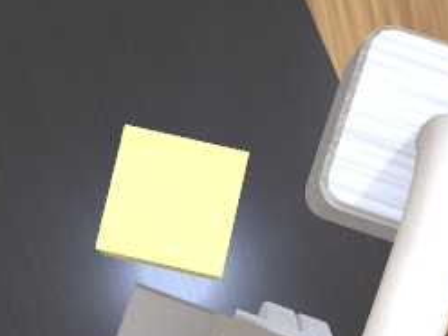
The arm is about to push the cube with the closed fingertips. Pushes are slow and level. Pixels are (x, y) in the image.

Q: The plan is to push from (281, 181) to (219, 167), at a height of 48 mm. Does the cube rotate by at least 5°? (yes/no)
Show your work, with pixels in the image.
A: In the image, it goes mostly left.
The center of mass is at (173, 207). Projected to the push's height, it's at (172, 203).
The push's line passes above the center of mass.
Pushing left, above the center of mass, turns it counterclockwise.
Answer: yes
